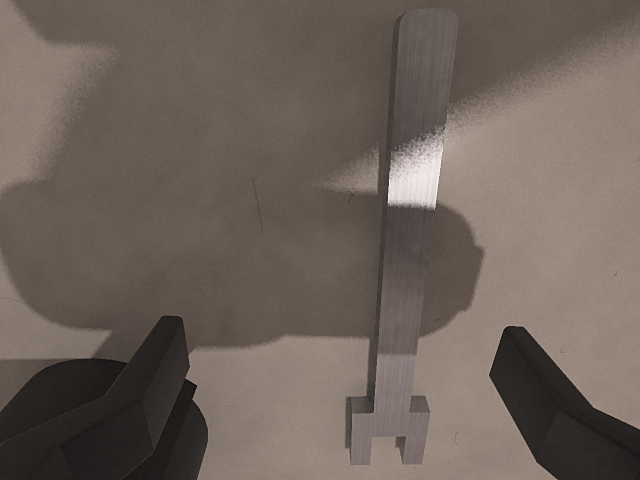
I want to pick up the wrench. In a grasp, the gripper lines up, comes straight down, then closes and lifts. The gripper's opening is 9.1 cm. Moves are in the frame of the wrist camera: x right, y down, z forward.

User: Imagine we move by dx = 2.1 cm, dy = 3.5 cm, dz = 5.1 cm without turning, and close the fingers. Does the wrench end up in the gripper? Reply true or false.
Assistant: true

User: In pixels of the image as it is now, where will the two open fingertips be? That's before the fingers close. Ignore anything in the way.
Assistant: (278, 392) and (489, 398)

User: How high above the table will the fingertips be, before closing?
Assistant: 0.5 cm
